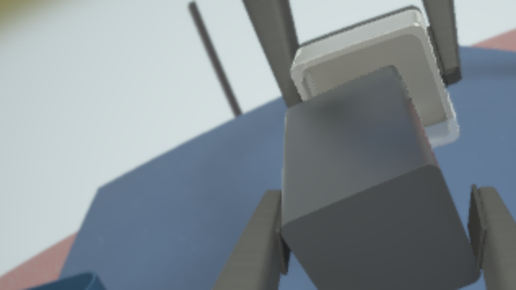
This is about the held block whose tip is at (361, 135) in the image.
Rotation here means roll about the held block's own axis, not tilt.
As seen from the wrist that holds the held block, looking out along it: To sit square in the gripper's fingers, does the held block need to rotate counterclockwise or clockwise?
clockwise
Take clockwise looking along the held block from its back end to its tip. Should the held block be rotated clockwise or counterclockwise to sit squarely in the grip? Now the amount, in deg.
clockwise, 22°
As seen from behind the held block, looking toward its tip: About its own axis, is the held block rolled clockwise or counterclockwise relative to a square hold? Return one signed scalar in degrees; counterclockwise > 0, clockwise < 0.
22
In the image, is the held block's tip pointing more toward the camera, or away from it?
away
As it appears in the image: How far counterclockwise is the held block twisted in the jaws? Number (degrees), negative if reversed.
22
